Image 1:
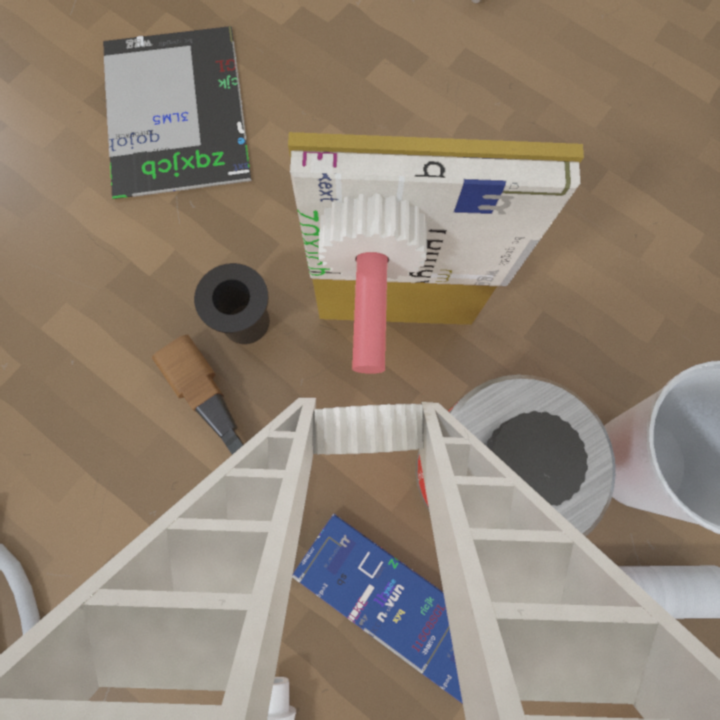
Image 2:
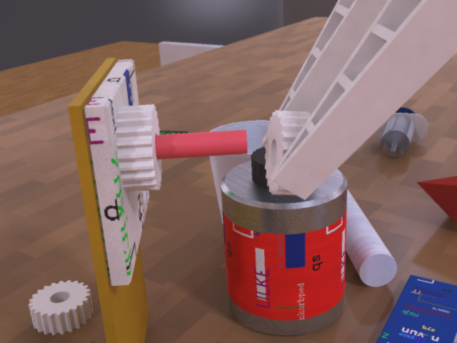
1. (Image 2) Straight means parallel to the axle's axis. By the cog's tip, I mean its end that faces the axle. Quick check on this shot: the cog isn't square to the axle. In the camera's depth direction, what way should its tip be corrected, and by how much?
Away from the camera, 7°

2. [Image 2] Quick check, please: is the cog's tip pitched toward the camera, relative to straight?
Yes

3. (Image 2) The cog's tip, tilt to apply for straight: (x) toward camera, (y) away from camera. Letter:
y

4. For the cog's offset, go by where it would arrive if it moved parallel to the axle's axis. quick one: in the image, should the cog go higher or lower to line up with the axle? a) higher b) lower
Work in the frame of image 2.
a

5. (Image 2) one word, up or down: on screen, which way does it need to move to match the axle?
up

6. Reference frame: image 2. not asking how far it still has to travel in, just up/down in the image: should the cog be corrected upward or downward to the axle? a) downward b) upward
b

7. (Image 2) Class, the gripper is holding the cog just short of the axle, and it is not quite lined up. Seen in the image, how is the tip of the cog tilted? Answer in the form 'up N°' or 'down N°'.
up 5°

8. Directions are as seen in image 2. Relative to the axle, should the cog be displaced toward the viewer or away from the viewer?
Toward the viewer

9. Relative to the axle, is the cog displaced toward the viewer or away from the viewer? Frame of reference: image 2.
Away from the viewer
